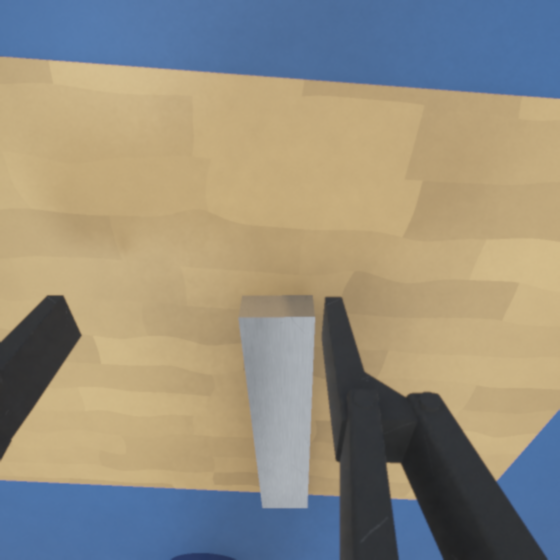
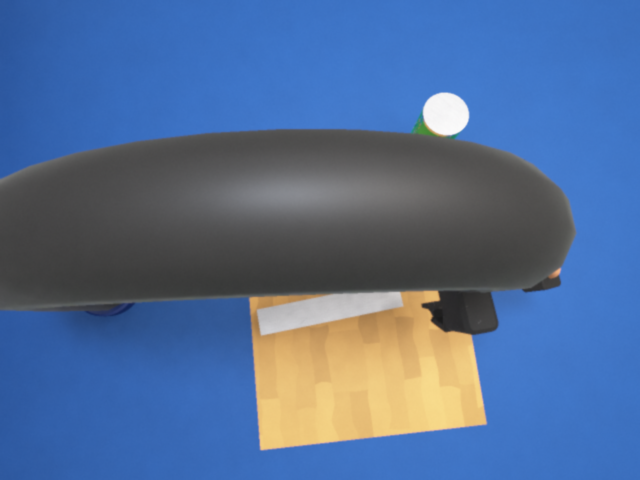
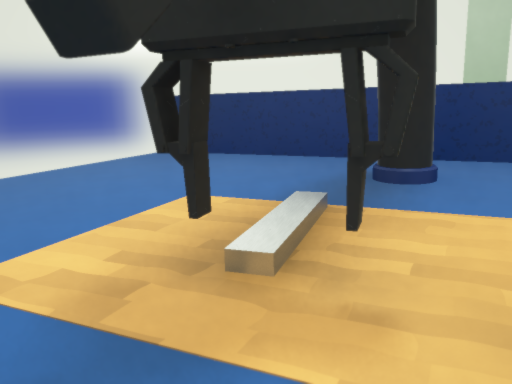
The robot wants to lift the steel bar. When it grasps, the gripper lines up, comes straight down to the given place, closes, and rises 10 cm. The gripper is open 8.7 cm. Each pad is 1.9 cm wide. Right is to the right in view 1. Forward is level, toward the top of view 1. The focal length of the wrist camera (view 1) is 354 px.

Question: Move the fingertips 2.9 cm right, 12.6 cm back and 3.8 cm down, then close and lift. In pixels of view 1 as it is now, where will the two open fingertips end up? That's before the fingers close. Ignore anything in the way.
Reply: (214, 425) and (349, 427)

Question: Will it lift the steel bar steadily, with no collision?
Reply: Yes

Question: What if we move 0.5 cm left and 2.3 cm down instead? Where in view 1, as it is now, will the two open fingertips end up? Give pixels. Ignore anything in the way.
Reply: (89, 278) and (306, 280)

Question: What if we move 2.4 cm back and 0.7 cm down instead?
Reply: (101, 349) and (317, 350)

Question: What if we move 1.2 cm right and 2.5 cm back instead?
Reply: (124, 364) and (348, 366)

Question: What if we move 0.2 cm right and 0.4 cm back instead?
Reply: (82, 324) and (328, 326)

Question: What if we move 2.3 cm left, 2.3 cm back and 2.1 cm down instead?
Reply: (62, 323) and (261, 325)

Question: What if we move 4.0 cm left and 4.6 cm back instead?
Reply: (17, 396) and (220, 398)
